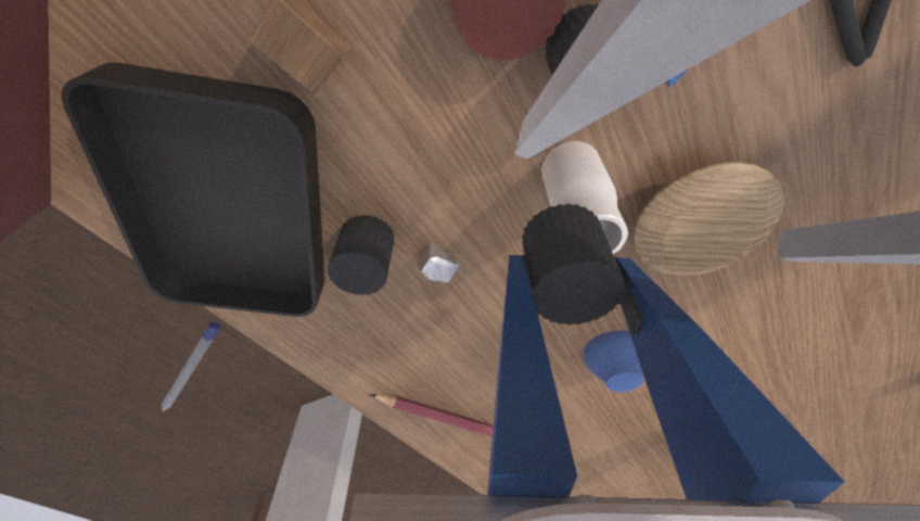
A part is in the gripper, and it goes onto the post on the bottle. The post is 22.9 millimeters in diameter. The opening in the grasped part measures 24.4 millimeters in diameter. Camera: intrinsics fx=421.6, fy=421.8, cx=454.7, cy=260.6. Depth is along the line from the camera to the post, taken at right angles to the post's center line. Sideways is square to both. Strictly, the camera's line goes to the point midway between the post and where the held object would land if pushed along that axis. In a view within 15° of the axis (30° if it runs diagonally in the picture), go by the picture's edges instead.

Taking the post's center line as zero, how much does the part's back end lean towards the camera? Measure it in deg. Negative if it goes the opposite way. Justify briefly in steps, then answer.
Leading end at (561, 236)
30 mm back along its center line: (576, 292)
If it were straight, that would be at (576, 292)
The difference has a component of 0.0 px away from the camera
At about 2.06 px/mm, that's 0.0 / 2.06 = 0.0 mm
Its back end leans asin(0.0 / 30) = 0° that way
Answer: 0
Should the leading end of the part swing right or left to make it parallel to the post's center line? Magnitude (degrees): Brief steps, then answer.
Leading end at (561, 236)
30 mm back along its center line: (576, 292)
If it were straight, that would be at (576, 292)
The difference has a component of 0.0 px right
At about 3.1 px/mm, that's 0.0 / 3.1 = 0.0 mm
Its back end leans asin(0.0 / 30) = 0° that way
Answer: 0 deg
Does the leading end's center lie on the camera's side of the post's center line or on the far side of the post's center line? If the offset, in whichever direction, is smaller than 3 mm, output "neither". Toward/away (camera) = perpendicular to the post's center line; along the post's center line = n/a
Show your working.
Leading end at (561, 236), post at (597, 239)
Gap along the axis ≈ 1.8 mm
Pushed straight on, it lands at (560, 233)
Its miss has a component of 16.8 px towards the camera
Scale that way ≈ 1.94 px/mm
Offset = 16.8 / 1.94 = 8.7 mm
Answer: camera's side
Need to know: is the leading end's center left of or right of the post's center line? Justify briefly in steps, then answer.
Leading end at (561, 236), post at (597, 239)
Gap along the axis ≈ 1.8 mm
Pushed straight on, it lands at (560, 233)
Its miss has a component of 33.5 px left
Scale that way ≈ 2.67 px/mm
Offset = 33.5 / 2.67 = 12.5 mm
Answer: left
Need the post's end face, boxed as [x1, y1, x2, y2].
[569, 216, 626, 260]
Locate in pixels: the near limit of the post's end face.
(591, 218)
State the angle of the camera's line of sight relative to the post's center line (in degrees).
42
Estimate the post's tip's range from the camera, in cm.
17.5 cm
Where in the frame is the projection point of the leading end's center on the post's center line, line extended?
(598, 242)
